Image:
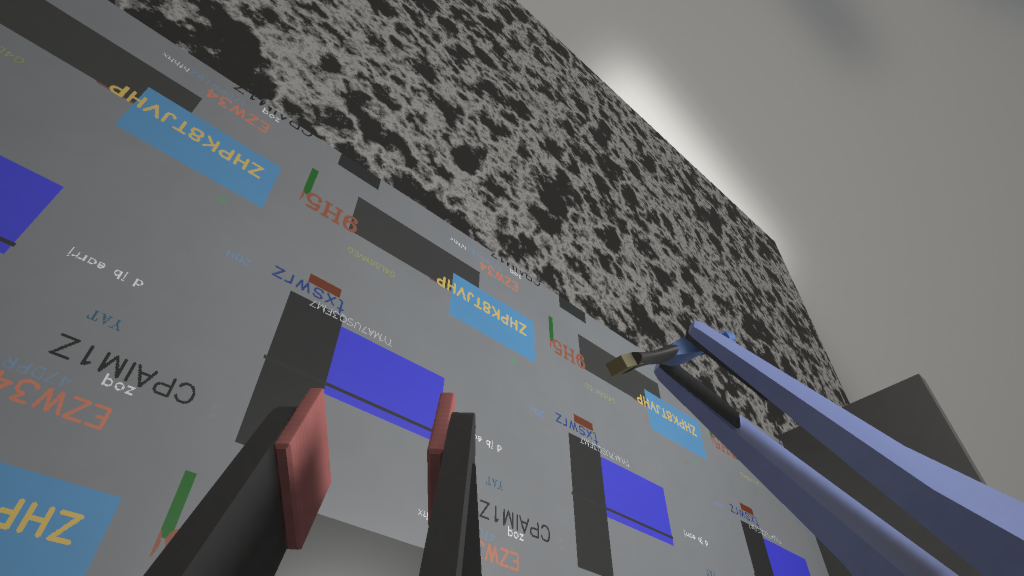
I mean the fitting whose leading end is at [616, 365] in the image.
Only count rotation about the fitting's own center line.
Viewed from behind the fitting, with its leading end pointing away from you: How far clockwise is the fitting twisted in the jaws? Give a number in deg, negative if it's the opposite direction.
-18
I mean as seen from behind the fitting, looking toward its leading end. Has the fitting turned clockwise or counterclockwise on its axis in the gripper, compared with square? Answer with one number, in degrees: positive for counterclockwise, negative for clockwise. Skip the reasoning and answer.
18
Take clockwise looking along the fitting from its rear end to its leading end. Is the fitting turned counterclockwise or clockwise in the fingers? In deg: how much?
18° counterclockwise
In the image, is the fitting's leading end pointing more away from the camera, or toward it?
toward
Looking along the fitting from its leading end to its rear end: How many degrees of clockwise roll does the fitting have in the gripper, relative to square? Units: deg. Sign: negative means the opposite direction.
18
